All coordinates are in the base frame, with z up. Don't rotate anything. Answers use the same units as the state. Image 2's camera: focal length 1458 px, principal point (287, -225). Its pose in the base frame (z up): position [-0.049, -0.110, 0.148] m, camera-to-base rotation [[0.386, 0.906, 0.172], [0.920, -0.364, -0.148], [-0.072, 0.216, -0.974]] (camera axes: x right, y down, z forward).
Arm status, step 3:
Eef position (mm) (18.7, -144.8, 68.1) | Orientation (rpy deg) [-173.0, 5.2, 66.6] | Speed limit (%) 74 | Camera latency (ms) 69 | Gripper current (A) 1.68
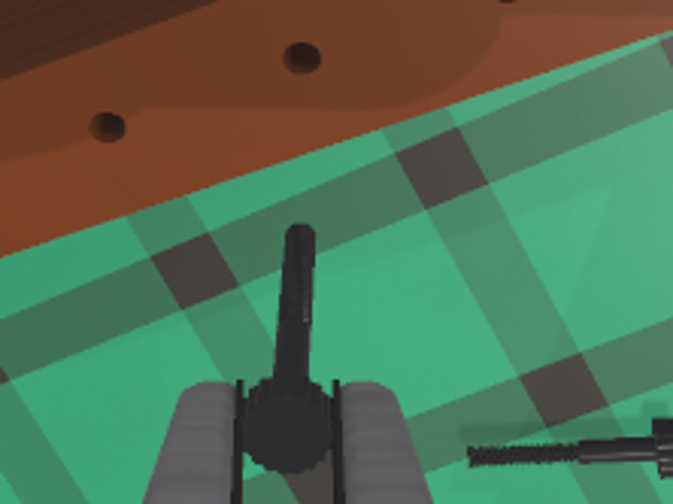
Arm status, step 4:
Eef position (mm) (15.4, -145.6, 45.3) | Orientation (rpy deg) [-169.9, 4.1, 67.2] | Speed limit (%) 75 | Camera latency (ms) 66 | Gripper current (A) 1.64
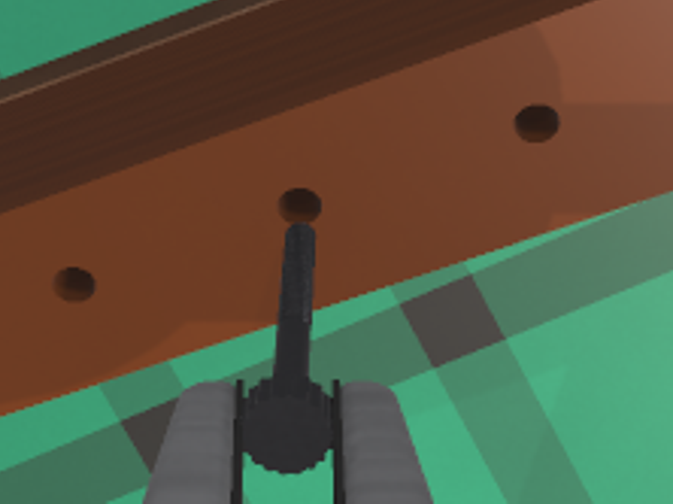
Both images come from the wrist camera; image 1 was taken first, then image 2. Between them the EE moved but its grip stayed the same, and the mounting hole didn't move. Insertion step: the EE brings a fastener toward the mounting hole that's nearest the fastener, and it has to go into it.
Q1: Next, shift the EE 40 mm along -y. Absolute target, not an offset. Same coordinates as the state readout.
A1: (15.4, -185.6, 45.3)
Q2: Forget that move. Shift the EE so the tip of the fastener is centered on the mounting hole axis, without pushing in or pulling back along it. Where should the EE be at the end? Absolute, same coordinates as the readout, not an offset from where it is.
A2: (13.5, -144.9, 45.7)
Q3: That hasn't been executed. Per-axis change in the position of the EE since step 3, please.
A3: (-3.3, -0.8, -22.8)
